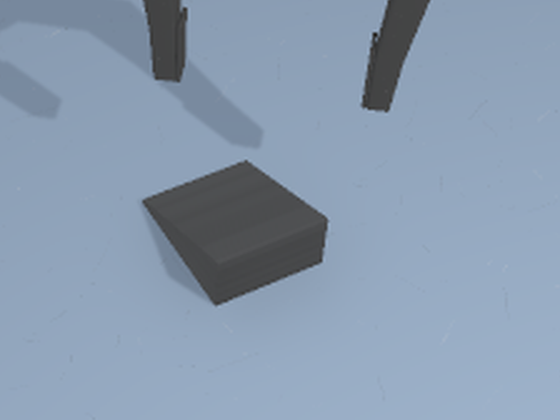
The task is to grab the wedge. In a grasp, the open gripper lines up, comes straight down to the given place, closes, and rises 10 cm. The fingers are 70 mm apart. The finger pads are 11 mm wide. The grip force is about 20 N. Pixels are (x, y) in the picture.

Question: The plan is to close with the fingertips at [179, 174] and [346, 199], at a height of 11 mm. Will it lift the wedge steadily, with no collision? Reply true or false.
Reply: false
